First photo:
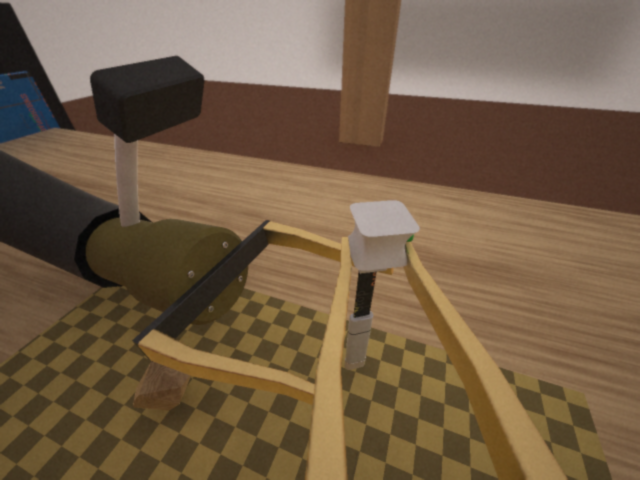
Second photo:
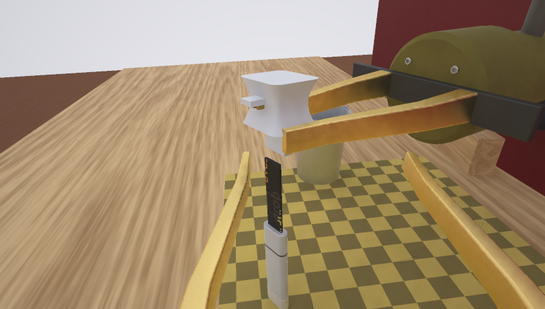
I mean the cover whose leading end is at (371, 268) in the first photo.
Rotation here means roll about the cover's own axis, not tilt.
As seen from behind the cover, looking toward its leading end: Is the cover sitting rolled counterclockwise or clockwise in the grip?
counterclockwise

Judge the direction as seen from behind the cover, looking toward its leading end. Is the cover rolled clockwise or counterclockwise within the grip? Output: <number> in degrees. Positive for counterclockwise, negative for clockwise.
10

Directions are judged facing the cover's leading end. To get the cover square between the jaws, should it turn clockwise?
no

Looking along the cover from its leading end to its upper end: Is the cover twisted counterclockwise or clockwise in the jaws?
clockwise

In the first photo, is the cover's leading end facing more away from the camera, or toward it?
away

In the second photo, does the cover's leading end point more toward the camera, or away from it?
away
